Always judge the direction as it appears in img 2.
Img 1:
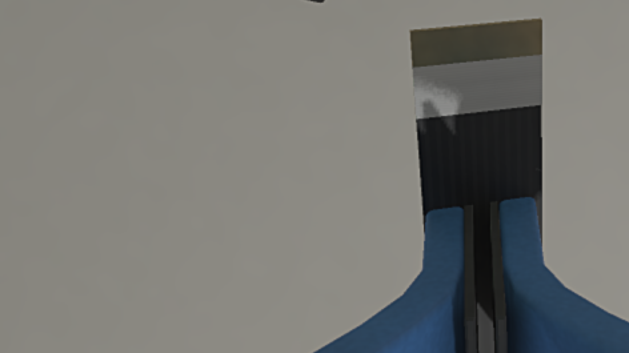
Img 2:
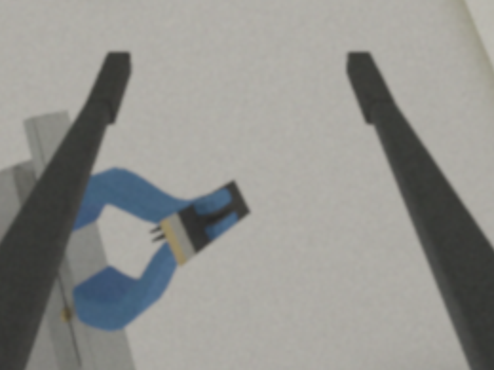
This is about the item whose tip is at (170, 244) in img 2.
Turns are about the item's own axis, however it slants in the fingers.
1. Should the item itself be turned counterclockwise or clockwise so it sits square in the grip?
clockwise
